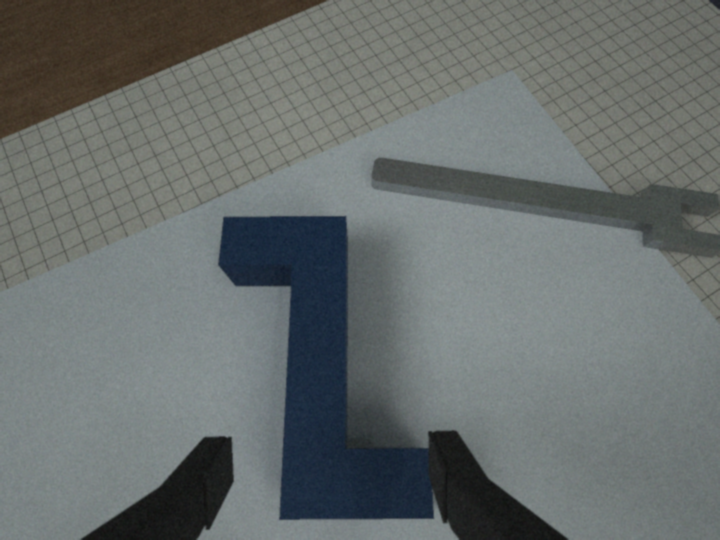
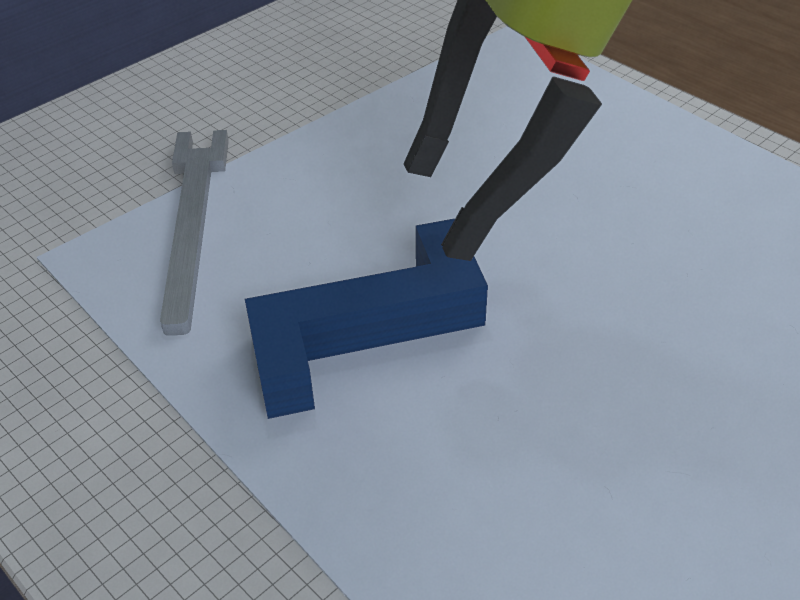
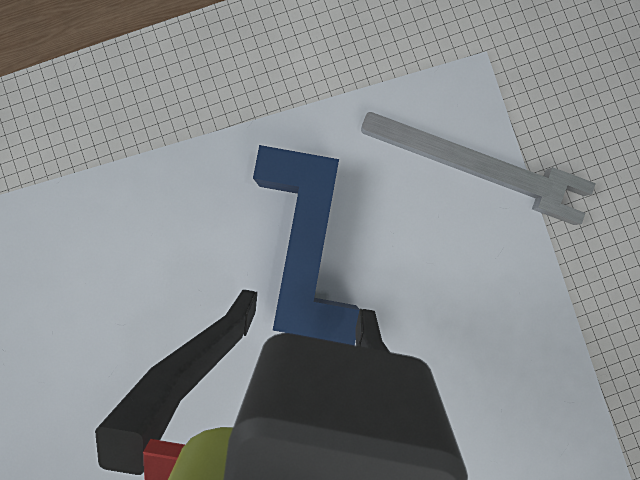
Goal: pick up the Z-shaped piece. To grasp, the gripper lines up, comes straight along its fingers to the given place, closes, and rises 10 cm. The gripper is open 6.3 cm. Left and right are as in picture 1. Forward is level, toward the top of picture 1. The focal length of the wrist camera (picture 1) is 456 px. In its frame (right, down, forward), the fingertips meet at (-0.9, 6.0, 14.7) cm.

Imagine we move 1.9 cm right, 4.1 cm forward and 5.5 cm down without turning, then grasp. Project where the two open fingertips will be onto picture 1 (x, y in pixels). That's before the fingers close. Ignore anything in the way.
(312, 359) and (447, 356)

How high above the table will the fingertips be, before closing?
1.9 cm

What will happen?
A finger hits the Z-shaped piece on the way in.

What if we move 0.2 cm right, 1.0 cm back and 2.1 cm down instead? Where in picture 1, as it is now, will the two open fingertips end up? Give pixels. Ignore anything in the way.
(251, 485) and (426, 480)
